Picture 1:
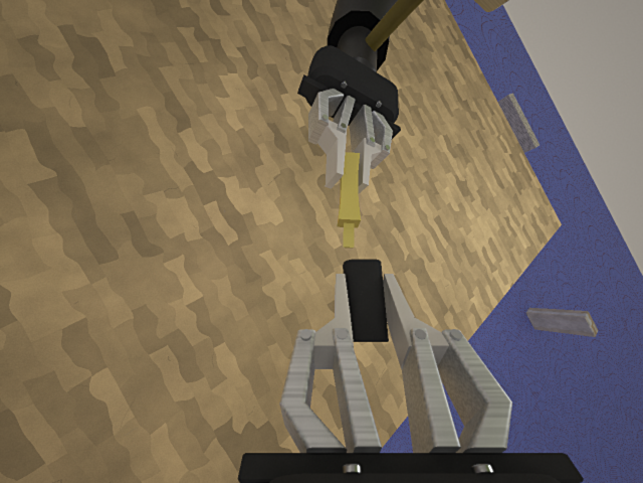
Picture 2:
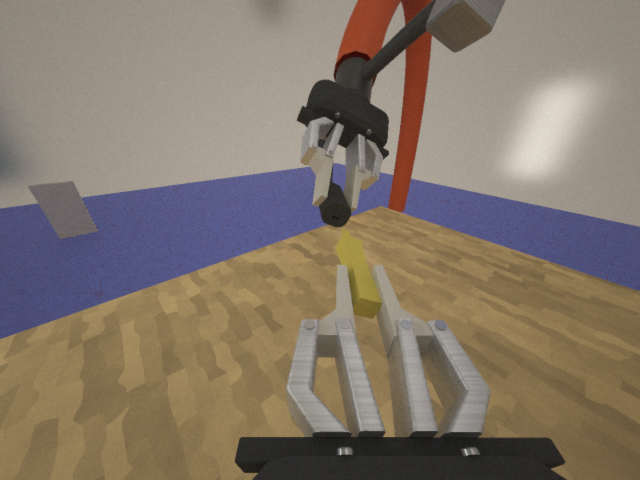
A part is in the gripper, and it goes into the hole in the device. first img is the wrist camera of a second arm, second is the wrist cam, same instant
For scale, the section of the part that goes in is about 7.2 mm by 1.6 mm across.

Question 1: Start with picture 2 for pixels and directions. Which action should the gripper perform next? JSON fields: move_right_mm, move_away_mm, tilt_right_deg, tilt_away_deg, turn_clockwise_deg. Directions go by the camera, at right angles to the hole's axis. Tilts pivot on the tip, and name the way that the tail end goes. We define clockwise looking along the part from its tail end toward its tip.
{"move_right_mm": -3.3, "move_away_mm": -6.6, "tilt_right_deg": 2, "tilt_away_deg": 2, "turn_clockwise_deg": 2}
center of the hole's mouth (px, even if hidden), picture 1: (360, 264)
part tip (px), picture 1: (348, 247)
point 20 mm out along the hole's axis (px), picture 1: (358, 235)
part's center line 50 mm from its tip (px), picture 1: (348, 183)
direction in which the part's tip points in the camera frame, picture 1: [-0.05, 0.93, -0.35]
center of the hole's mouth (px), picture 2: (335, 217)
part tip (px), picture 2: (344, 230)
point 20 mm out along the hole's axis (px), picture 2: (340, 231)
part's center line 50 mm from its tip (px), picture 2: (357, 276)
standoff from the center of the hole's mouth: 12.0 mm
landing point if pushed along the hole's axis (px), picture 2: (341, 222)
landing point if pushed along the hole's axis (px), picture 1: (349, 265)
